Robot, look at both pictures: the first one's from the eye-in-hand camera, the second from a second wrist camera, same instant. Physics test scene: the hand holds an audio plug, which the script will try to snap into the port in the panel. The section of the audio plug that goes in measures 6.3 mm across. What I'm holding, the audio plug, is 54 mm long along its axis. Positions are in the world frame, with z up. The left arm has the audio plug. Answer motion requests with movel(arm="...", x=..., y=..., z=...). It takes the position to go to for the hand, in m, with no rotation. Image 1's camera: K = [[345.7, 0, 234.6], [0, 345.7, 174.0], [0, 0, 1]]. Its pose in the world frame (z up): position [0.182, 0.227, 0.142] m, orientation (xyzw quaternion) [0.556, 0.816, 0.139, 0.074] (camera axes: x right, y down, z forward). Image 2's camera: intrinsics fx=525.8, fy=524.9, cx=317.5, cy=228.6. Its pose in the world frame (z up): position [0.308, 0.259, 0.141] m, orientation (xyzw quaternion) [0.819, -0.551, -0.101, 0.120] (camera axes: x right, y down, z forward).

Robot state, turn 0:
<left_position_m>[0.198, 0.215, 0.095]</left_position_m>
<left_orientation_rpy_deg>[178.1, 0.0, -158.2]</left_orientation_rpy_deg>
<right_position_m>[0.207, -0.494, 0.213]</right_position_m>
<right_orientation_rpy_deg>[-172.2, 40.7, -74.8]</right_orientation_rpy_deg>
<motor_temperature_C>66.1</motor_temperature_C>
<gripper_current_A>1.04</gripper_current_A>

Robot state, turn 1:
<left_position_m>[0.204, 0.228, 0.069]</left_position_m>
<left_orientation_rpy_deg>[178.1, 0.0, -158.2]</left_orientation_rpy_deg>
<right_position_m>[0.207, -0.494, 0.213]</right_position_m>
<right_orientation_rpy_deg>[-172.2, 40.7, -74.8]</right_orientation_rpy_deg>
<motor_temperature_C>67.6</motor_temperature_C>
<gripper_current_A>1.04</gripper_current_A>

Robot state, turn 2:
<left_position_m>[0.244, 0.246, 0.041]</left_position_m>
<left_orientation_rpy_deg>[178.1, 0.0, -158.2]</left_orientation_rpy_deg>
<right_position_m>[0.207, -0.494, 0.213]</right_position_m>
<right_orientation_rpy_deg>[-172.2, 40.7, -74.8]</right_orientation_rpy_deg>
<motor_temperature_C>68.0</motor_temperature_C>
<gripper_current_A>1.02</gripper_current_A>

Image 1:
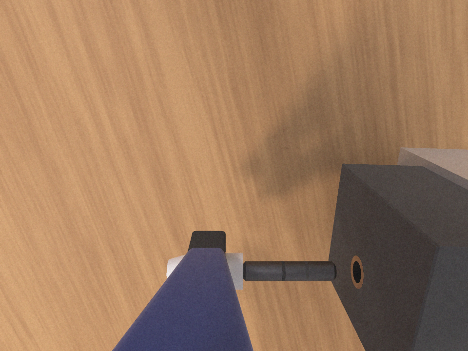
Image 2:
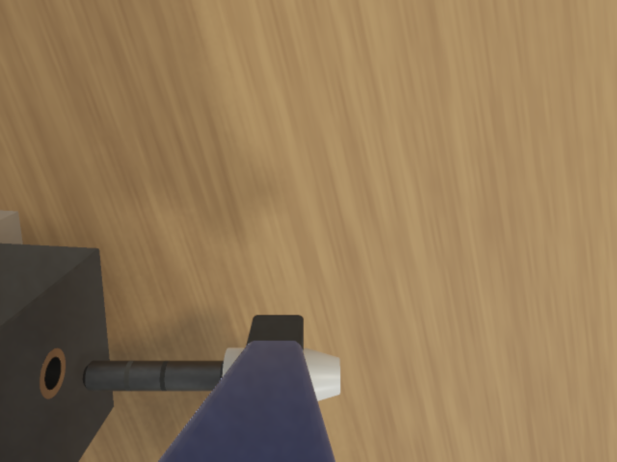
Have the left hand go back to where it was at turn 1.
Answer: movel(arm="left", x=0.204, y=0.228, z=0.069)
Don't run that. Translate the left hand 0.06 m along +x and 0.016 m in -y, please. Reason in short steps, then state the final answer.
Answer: Now at [0.244, 0.246, 0.041]
Move by [0.060, -0.016, 0.000]
x: 0.244 + 0.060 = 0.304
y: 0.246 - 0.016 = 0.230
z: 0.041 + 0.000 = 0.041
=> movel(arm="left", x=0.304, y=0.230, z=0.041)
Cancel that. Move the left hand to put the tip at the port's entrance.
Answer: movel(arm="left", x=0.242, y=0.253, z=0.041)
